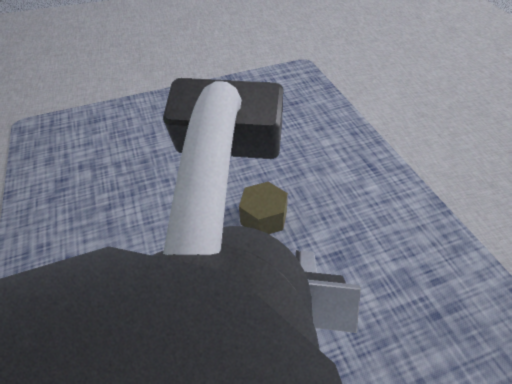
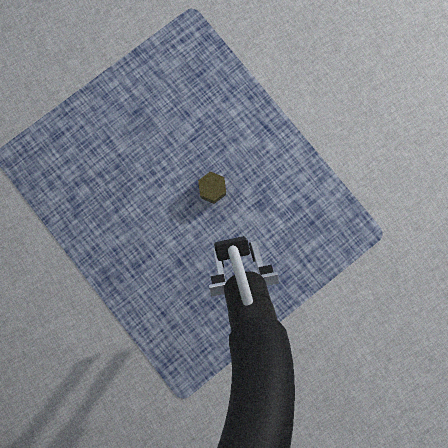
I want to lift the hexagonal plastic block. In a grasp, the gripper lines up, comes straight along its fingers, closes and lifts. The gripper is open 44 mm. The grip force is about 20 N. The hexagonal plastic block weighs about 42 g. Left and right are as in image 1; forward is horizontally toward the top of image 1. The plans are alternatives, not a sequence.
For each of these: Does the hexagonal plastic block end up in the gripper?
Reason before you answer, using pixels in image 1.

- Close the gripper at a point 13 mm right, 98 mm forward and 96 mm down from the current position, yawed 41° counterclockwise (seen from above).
Open fingertips: (256, 238) and (293, 218)
Their height above the table: 9 mm
Way in: clear.
The fingers overlap it by 9 mm from their tips.
They meet a corner or a slope.
That's too steep for friction to hold.
Answer: No

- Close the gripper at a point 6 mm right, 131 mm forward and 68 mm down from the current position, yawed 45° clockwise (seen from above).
Open fingertips: (253, 171) and (281, 196)
Their height above the table: 38 mm
Way in: clear.
Between the pads: nothing. They close 7 mm short of it.
Answer: No
